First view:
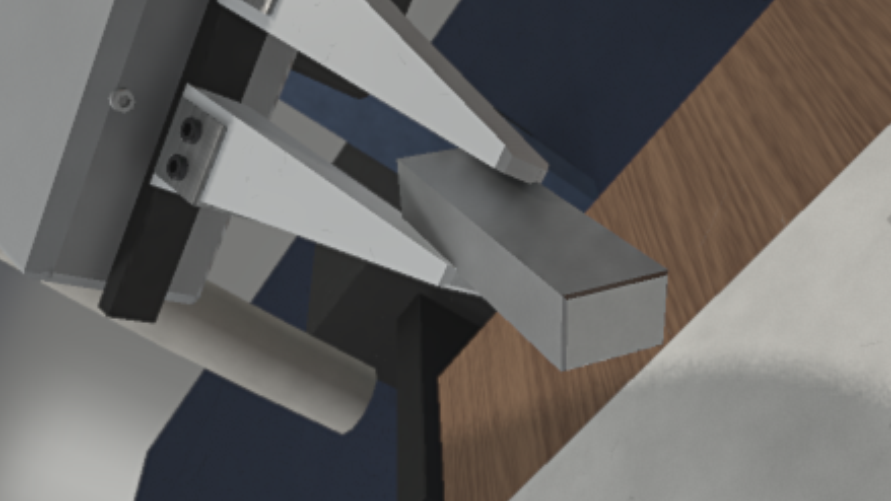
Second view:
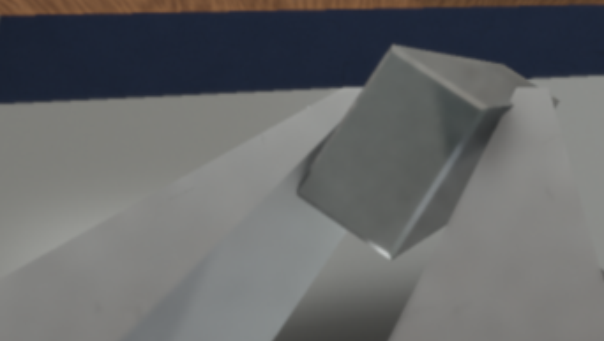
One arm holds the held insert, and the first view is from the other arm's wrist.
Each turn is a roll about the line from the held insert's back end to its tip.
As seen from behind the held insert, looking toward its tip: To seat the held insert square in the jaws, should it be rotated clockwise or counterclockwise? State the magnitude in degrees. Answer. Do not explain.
32° counterclockwise
